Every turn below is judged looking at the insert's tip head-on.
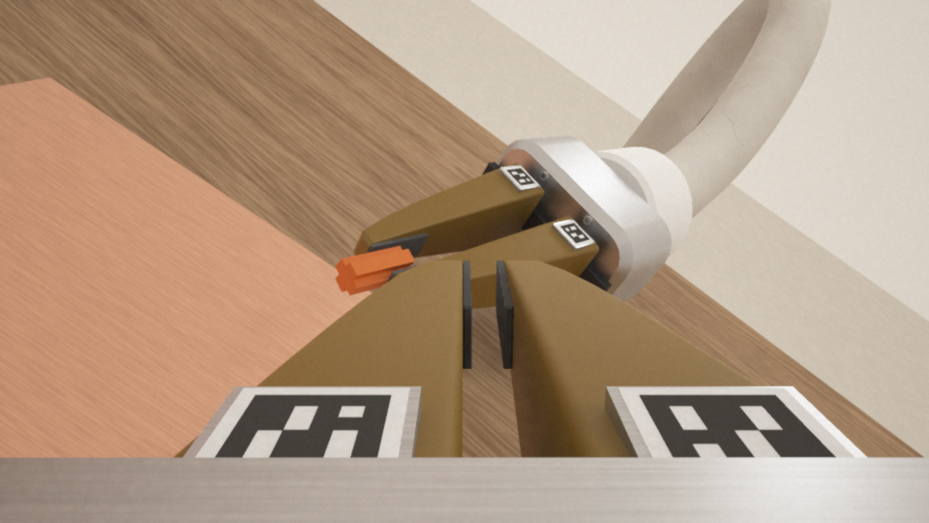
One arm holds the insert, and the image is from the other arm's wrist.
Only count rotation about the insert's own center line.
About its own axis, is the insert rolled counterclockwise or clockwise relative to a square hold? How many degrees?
clockwise, 14°
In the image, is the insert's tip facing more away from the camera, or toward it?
toward
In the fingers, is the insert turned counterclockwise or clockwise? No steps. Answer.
clockwise
